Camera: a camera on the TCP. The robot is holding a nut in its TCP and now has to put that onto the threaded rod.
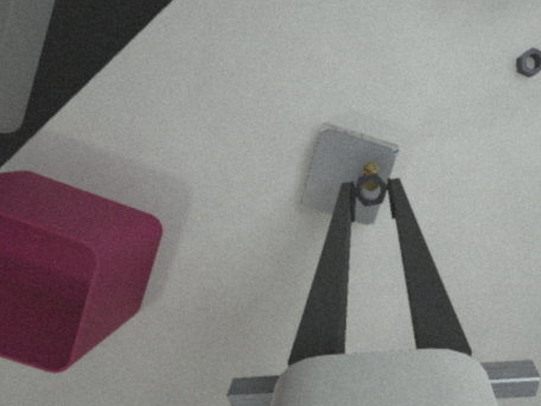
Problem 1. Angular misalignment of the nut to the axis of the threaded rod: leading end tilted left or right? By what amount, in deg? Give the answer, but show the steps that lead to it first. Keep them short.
Leading end at (372, 189)
10 mm back along its center line: (370, 190)
If it were straight, that would be at (372, 193)
The difference has a component of 2.0 px left
At about 1.62 px/mm, that's 2.0 / 1.62 = 1.2 mm
Its back end leans asin(1.2 / 10) = 7° that way, so its leading end points right
Final answer: 7 deg right
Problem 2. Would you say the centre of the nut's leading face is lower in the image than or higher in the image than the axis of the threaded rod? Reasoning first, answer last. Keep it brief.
Leading end at (372, 189), threaded rod at (370, 182)
Gap along the axis ≈ 3.7 mm
Pushed straight on, it lands at (372, 188)
Its miss has a component of 5.2 px toward the bottom of the picture
Scale that way ≈ 1.47 px/mm
Offset = 5.2 / 1.47 = 3.5 mm
Final answer: lower
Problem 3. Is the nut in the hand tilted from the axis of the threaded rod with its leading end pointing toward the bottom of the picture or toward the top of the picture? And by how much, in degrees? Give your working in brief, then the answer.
Leading end at (372, 189)
10 mm back along its center line: (370, 190)
If it were straight, that would be at (372, 193)
The difference has a component of 3.3 px toward the top of the picture
At about 1.56 px/mm, that's 3.3 / 1.56 = 2.1 mm
Its back end leans asin(2.1 / 10) = 12° that way, so its leading end points toward the bottom of the picture
Final answer: 12 deg down
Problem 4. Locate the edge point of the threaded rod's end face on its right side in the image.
(379, 182)
